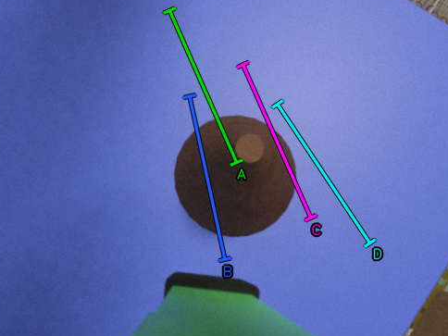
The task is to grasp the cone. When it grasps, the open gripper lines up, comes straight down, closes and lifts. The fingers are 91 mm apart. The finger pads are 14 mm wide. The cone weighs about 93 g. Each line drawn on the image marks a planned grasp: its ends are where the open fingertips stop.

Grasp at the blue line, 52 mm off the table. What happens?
A finger catches its edge, and pushes it aside.
